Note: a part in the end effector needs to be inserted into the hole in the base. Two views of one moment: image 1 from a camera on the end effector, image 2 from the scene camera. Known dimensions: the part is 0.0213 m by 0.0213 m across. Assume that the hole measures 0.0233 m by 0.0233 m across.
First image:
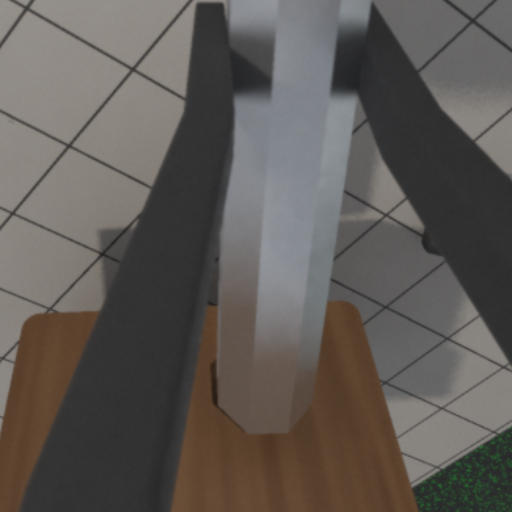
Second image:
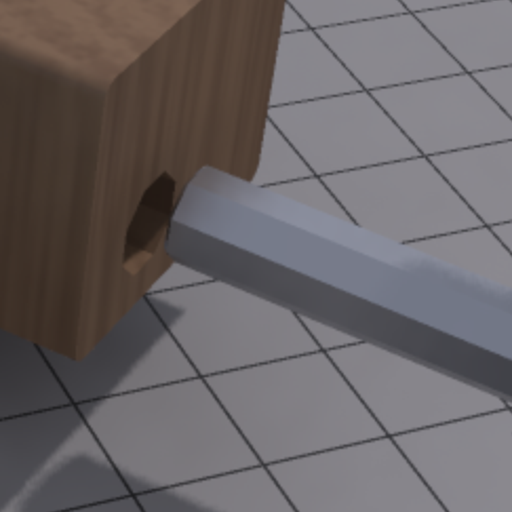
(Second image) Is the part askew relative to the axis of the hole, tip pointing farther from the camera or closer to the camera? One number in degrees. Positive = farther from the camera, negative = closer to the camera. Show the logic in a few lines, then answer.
If it were straight, the part would be seen about 72° from end-on
It's seen about 72° from end-on
Its rear end leans 72 - 72 = 0°
So: 0
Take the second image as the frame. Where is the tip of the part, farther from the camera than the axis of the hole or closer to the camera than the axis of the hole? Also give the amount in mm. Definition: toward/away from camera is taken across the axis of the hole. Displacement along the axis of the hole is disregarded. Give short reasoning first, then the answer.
The second image: tip at x=186, y=212, hole at x=149, y=223
The first image: tip at x=262, y=388, hole at x=257, y=381
Let g be the gap along the axis, d the offset away from the second image's camera, and s the offset downward in the second image
s ≈ -5.4 mm
In the second image it looks 6.6 mm out along the axis: 0.94 g + 0.33 d = 6.6
In the first image it looks 1.3 mm across the axis (right is positive): -0.9 d + 0.44 s = 1.3
Solving: g = 8.5 mm, d = -4.1 mm
So: closer, 4.1 mm
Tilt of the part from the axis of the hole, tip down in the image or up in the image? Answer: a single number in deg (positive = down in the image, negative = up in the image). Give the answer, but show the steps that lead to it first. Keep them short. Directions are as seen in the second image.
Tip at x=186, y=212
50 mm back along its center line: x=390, y=296
If it were straight, that would be at x=391, y=294
The difference has a component of 2.0 px down in the image
At about 4.67 px/mm, that's 2.0 / 4.67 = 0.4 mm
Its rear end leans asin(0.4 / 50) = 0° that way
So: 0
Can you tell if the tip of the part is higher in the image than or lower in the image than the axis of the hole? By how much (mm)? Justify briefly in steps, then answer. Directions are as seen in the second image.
Tip at x=186, y=212, hole at x=149, y=223
Gap along the axis ≈ 8.4 mm
Pushed straight in, it lands at x=152, y=198
Its miss has a component of 24.5 px up in the image
Scale that way ≈ 4.5 px/mm
Offset = 24.5 / 4.5 = 5.4 mm
So: higher, 5.4 mm
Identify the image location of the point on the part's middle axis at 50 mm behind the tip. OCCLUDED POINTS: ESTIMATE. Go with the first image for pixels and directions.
x=275, y=235
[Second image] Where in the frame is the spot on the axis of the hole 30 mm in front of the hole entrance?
x=268, y=271
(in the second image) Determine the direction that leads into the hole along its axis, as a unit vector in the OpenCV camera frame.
[-0.87, -0.37, 0.32]
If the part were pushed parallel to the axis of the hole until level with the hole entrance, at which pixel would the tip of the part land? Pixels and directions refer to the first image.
x=260, y=409
